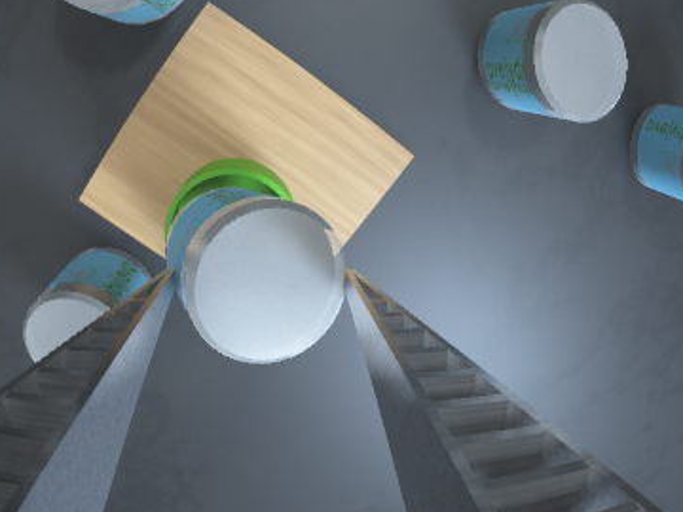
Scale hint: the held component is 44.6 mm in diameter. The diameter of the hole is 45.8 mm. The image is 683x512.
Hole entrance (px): (232, 235)
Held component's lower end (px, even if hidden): (227, 250)
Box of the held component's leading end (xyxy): [170, 192, 282, 304]
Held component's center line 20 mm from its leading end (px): (242, 262)
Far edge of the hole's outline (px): (223, 291)
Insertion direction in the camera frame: [-0.02, -0.30, 0.95]
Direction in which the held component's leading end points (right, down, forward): [-0.31, -0.14, 0.94]
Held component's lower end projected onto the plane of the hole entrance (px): (229, 241)

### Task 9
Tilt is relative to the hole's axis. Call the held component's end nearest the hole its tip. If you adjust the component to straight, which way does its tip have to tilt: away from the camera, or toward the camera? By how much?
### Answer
Toward the camera, 11.5 degrees

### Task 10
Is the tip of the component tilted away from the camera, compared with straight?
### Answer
Yes

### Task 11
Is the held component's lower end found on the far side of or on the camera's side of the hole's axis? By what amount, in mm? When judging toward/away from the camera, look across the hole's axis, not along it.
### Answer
2.5 mm to the far side

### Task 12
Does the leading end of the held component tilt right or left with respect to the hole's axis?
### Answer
Left

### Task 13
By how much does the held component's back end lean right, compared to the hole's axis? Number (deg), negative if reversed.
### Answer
+15.1
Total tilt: 18.9°
